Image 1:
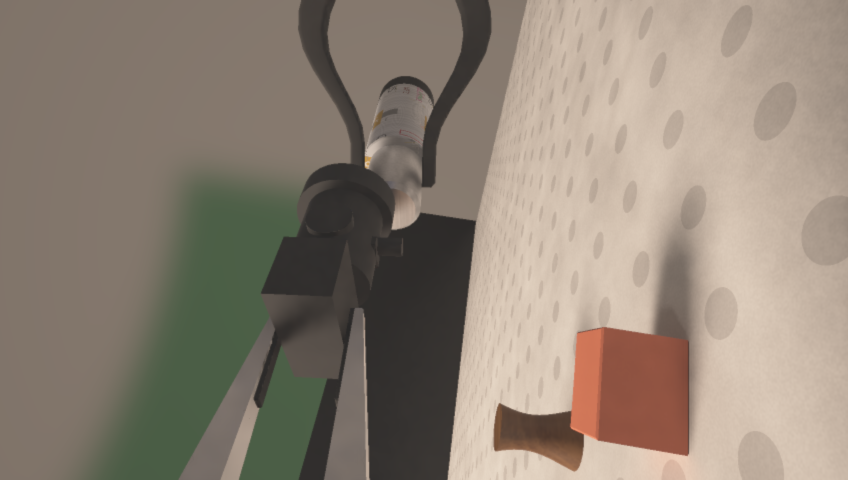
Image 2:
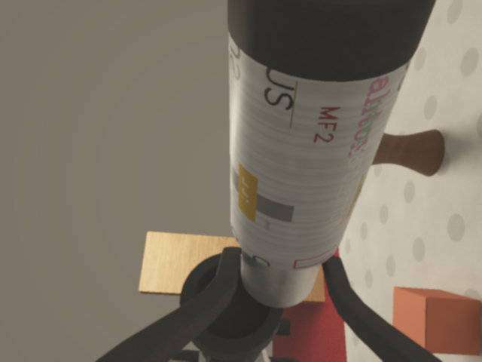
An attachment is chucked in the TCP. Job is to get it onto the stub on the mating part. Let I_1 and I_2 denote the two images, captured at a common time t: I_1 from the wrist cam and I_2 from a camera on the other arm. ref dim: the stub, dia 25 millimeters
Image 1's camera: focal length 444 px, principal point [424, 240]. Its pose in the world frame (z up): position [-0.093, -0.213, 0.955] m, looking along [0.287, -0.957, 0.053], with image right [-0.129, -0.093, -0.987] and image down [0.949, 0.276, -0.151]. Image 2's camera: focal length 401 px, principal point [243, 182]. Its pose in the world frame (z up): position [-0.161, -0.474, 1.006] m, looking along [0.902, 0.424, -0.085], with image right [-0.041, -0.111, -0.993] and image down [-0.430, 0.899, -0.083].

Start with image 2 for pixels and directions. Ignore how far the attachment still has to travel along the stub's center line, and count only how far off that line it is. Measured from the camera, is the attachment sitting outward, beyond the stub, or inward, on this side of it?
Inward

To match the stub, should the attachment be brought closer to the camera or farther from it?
Farther

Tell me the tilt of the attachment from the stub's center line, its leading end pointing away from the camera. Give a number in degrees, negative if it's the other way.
-3

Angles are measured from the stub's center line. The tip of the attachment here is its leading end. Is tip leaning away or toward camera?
toward

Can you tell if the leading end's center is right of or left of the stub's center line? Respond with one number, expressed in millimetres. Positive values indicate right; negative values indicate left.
-15

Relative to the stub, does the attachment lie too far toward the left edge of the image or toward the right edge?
It lies too far toward the left edge.

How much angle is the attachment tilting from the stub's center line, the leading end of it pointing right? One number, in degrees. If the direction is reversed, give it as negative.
+1
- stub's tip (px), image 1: [390, 209]
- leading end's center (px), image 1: [349, 200]
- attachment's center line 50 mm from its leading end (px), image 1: [321, 303]
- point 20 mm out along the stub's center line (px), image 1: [384, 241]
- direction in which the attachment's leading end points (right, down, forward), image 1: [0.05, -0.69, 0.72]
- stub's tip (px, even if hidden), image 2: [277, 274]
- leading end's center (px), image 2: [231, 298]
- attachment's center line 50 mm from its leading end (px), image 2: [231, 340]
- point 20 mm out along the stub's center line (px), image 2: [273, 299]
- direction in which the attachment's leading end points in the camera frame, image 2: [0.03, -0.60, -0.80]
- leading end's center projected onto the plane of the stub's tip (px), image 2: [231, 291]
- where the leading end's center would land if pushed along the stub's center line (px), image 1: [351, 193]

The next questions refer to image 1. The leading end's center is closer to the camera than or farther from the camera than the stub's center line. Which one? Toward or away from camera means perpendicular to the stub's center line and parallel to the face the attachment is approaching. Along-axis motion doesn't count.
closer

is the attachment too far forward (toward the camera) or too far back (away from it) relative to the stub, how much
too far forward, 4 mm
